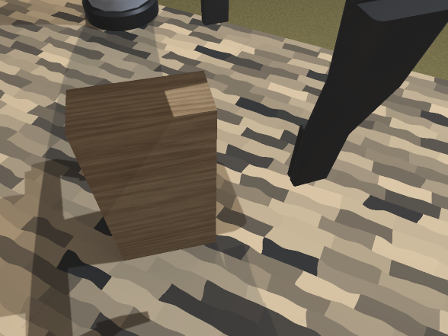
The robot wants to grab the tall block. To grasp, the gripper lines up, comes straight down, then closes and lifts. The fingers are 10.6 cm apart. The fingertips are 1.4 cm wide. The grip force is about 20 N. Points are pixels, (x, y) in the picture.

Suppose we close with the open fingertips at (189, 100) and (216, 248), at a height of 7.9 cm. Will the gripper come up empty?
No
